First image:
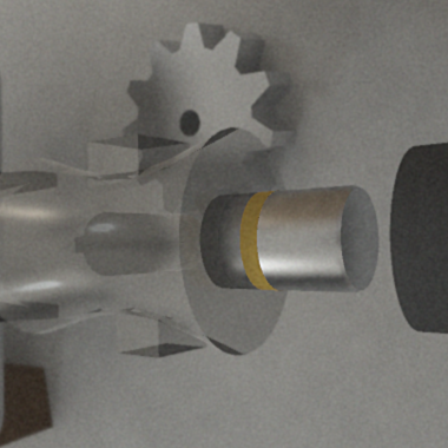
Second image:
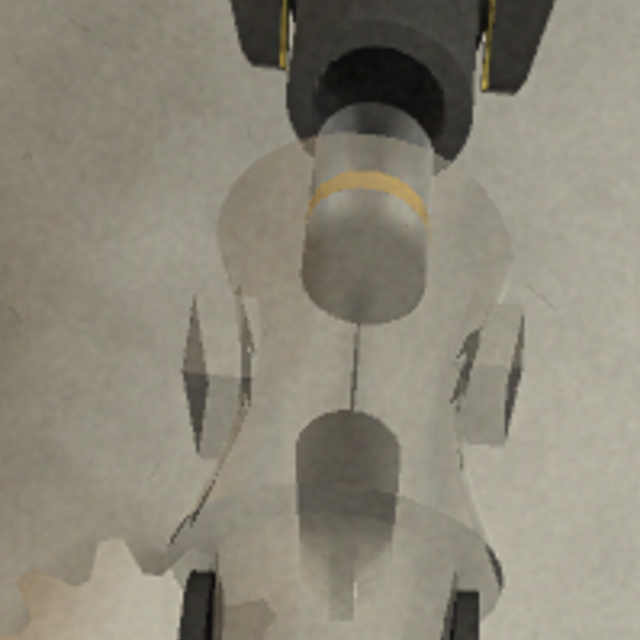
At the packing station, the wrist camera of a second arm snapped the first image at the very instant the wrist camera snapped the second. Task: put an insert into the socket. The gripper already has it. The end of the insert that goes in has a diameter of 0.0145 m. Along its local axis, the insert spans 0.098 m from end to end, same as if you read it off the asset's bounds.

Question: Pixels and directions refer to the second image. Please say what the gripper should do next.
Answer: It's lined up and straight, so slide it straight in.
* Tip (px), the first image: [360, 238]
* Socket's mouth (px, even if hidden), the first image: [420, 238]
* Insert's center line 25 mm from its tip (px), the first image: [198, 242]
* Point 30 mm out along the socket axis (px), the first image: [211, 242]
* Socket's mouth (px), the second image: [379, 110]
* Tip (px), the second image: [374, 152]
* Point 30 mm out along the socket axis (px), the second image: [363, 296]
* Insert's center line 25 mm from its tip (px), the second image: [360, 312]
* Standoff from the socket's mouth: 0.007 m
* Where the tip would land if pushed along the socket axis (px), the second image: [378, 109]
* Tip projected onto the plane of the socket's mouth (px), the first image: [420, 237]
